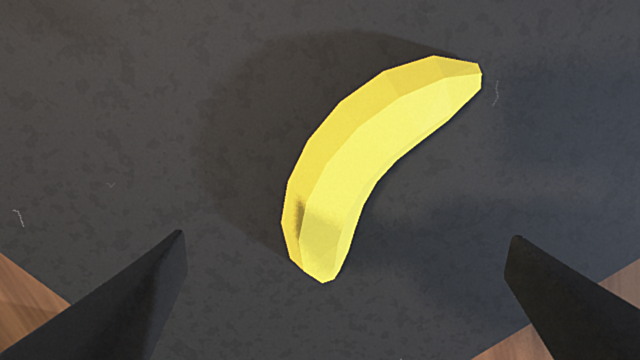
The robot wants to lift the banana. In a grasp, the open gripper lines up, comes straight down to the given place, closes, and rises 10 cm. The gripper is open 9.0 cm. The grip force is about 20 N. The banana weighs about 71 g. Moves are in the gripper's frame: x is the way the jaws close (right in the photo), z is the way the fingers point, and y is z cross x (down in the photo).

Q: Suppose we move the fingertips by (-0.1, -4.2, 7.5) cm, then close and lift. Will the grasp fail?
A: Yes

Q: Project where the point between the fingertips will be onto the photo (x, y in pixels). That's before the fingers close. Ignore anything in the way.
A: (337, 60)

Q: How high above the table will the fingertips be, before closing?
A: 0.9 cm

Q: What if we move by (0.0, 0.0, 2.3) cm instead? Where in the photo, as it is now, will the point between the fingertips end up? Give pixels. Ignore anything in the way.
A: (343, 215)

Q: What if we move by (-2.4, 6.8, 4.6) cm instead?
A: (279, 330)

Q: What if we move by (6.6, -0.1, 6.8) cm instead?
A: (492, 167)
